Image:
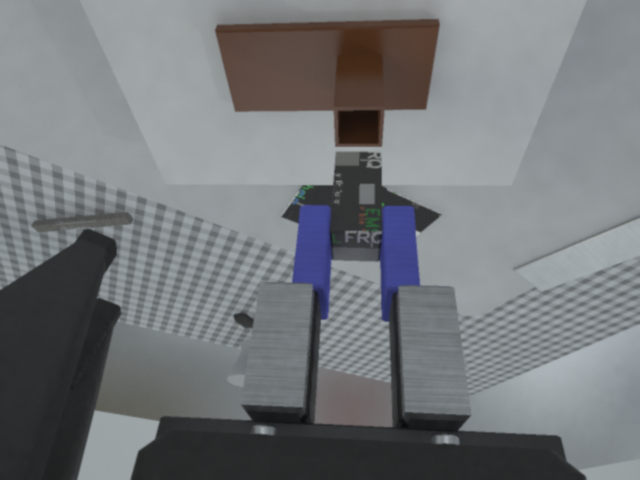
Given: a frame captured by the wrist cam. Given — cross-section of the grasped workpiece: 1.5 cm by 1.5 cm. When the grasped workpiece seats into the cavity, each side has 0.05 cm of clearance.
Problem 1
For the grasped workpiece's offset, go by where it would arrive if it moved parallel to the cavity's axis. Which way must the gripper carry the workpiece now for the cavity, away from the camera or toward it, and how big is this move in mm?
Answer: Away from the camera, 3.2 mm.
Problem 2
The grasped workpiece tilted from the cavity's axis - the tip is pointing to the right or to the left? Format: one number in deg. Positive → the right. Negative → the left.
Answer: +0.9
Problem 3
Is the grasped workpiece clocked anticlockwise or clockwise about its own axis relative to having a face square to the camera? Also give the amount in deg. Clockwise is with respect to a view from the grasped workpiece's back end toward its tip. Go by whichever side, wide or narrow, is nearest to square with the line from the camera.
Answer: Anticlockwise, 0.6°
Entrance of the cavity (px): [358, 127]
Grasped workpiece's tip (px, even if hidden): [358, 166]
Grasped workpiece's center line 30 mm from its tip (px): [355, 236]
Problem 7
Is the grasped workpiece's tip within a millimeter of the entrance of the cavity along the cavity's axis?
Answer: No
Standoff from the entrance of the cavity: 25.1 mm
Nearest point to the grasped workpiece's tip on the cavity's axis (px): [358, 173]
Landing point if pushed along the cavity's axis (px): [358, 120]
